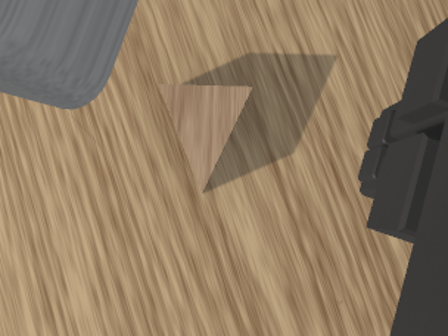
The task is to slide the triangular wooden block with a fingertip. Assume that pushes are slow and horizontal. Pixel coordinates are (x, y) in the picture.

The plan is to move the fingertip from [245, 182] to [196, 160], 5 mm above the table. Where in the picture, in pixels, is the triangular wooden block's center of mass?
[204, 123]

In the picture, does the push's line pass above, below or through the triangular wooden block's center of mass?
Below it

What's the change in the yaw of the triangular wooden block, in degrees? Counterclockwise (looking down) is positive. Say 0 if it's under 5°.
-36
